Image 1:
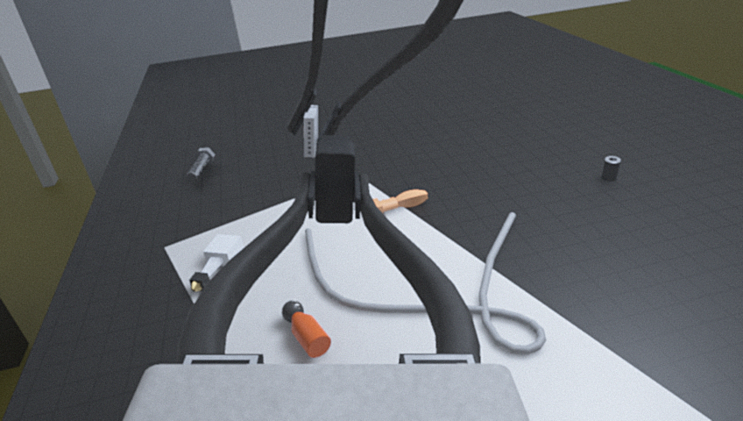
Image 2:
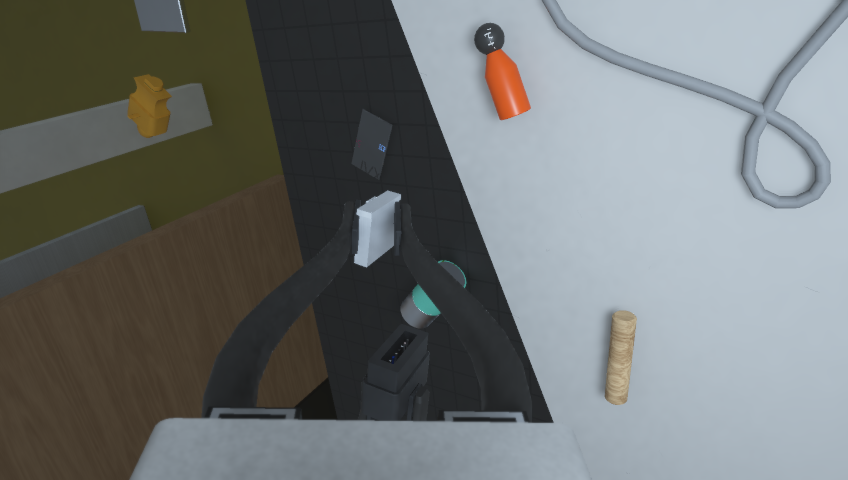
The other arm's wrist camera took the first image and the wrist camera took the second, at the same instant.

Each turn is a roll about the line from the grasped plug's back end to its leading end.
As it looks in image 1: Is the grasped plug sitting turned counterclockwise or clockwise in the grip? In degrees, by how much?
27° counterclockwise
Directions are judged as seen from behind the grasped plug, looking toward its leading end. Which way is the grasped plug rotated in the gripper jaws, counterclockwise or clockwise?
Clockwise
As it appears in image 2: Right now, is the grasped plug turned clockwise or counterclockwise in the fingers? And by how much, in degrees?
27° clockwise
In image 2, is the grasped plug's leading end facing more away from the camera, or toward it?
Away
